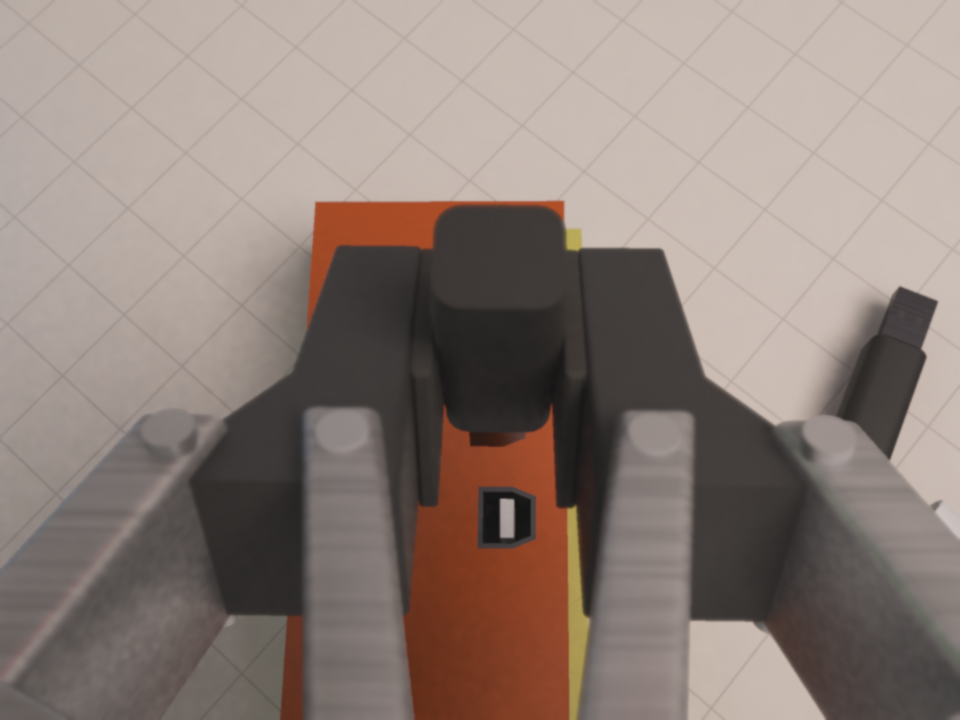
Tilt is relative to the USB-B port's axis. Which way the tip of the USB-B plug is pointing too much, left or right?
It points too much to the left.
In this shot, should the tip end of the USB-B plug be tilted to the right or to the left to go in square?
It should be tilted to the right.
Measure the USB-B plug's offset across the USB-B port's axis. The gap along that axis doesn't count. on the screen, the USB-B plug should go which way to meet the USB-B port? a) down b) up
a
